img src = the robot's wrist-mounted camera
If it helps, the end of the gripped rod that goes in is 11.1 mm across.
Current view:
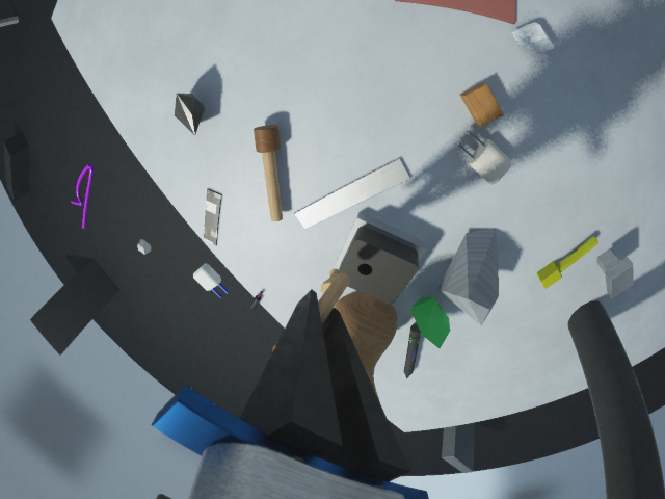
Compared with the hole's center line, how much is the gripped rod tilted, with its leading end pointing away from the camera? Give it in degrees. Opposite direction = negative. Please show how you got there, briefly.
Leading end at (343, 278)
30 mm back along its center line: (327, 301)
If it were straight, that would be at (334, 306)
The difference has a component of 2.2 px towards the camera
At about 0.97 px/mm, that's 2.2 / 0.97 = 2.3 mm
Its back end leans asin(2.3 / 30) = 4° that way, so its leading end points away from the camera
=> 4
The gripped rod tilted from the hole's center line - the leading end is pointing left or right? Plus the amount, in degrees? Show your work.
Leading end at (343, 278)
30 mm back along its center line: (327, 301)
If it were straight, that would be at (334, 306)
The difference has a component of 7.6 px left
At about 1.45 px/mm, that's 7.6 / 1.45 = 5.2 mm
Its back end leans asin(5.2 / 30) = 10° that way, so its leading end points right
=> 10° right
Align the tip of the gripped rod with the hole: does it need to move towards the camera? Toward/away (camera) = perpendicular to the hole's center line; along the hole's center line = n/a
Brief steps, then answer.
Leading end at (343, 278), hole at (365, 269)
Gap along the axis ≈ 20.7 mm
Pushed straight in, it lands at (348, 262)
Its miss has a component of 2.1 px towards the camera
Scale that way ≈ 0.94 px/mm
Offset = 2.1 / 0.94 = 2.2 mm
=> no
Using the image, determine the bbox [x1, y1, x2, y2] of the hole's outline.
[357, 263, 372, 275]
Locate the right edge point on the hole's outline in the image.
(372, 271)
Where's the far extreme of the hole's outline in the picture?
(363, 275)
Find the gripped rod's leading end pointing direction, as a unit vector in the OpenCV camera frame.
[0.42, -0.44, 0.79]
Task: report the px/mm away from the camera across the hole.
0.9
